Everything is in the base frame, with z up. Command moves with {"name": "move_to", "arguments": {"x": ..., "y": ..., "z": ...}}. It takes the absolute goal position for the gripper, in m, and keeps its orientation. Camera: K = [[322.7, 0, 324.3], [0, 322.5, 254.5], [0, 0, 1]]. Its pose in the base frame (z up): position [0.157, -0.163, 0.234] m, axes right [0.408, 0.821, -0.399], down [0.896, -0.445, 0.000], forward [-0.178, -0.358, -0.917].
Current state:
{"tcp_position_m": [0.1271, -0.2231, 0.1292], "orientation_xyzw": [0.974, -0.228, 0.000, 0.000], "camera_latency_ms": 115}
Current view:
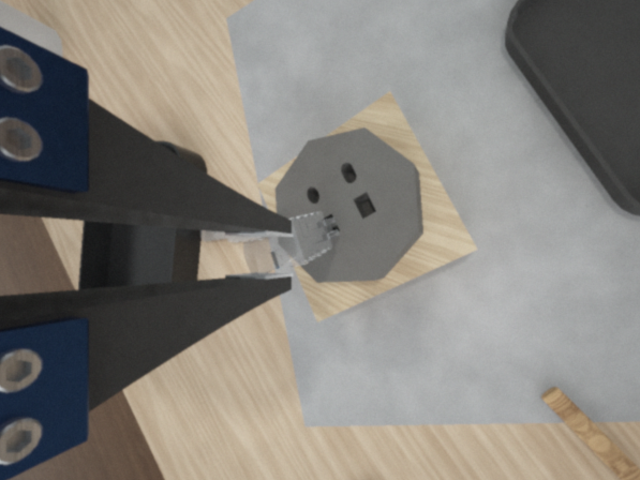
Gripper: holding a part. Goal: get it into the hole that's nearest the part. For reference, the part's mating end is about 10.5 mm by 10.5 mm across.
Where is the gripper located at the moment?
[0.1271, -0.2231, 0.1292]
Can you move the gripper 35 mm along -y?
{"name": "move_to", "arguments": {"x": 0.1271, "y": -0.2581, "z": 0.1292}}
